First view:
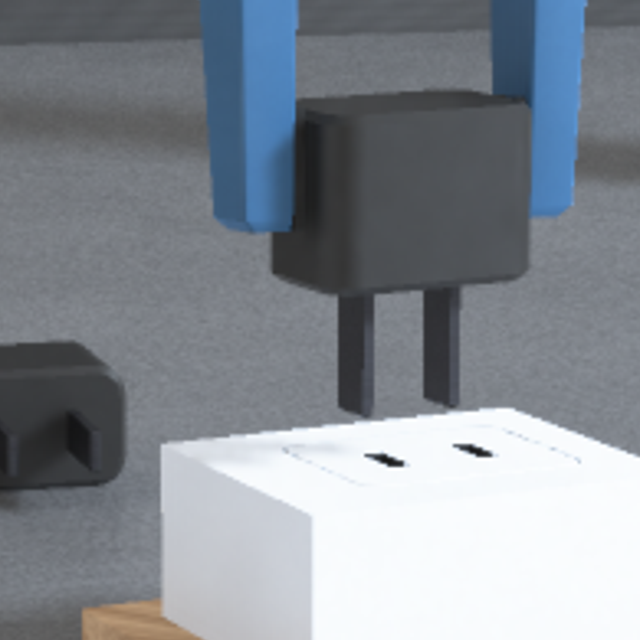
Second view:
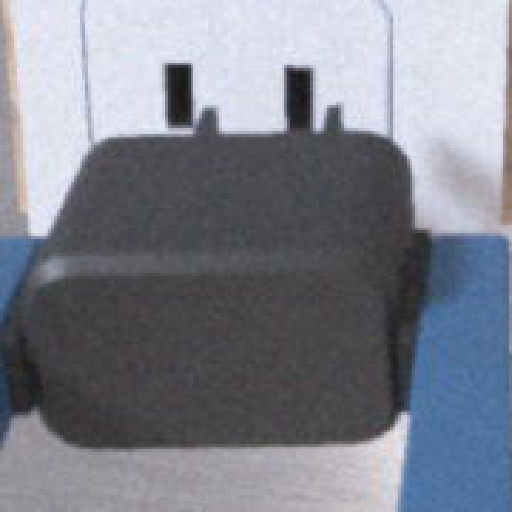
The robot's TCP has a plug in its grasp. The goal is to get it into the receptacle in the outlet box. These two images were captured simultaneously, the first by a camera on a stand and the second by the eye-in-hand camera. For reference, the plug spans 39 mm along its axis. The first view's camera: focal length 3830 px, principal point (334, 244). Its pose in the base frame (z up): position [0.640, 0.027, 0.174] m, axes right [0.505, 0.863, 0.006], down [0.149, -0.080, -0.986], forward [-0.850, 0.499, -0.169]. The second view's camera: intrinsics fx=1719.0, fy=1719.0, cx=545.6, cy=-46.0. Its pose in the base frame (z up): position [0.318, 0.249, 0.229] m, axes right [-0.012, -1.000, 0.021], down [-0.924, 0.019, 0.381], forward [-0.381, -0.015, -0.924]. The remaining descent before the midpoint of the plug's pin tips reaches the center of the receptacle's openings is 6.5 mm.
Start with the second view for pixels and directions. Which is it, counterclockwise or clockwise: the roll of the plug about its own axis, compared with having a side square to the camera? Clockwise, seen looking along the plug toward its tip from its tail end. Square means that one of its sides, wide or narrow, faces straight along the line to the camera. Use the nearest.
Counterclockwise

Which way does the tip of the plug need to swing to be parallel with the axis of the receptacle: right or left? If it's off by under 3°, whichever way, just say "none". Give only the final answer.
none
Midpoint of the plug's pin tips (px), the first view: (398, 408)
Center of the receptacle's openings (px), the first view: (430, 455)
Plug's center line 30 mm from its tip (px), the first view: (401, 176)
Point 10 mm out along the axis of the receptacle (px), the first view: (431, 378)
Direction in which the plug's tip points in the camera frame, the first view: [-0.01, 0.99, 0.17]
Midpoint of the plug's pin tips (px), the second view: (275, 131)
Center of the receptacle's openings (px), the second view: (239, 98)
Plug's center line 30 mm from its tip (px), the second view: (230, 296)
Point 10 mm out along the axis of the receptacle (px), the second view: (225, 143)
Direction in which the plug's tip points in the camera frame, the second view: [-0.02, -0.38, 0.92]
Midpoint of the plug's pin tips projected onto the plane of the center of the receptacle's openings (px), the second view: (282, 102)
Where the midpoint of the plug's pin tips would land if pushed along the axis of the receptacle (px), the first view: (397, 458)

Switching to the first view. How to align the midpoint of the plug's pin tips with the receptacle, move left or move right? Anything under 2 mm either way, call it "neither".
Right

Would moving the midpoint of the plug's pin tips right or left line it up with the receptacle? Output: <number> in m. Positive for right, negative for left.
0.0042
